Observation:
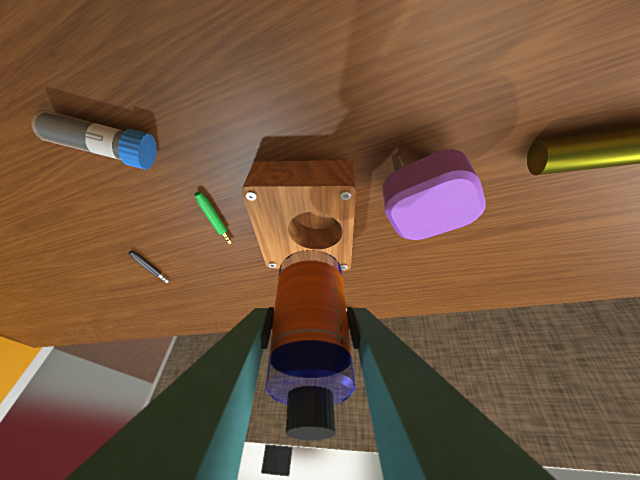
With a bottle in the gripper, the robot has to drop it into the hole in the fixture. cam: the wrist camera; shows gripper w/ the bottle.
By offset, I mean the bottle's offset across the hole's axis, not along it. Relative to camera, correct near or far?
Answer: Far
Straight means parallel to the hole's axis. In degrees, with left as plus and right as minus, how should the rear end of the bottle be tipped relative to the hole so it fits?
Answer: +5°
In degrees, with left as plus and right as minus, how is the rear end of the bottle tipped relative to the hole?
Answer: -5°
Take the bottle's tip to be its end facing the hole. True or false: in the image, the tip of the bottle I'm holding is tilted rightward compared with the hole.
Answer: False
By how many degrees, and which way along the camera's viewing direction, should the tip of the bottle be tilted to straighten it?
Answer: 8° toward the camera
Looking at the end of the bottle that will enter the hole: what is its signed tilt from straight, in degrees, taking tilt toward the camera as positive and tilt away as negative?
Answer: -8°
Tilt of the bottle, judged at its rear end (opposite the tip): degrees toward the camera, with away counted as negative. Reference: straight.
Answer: 8°
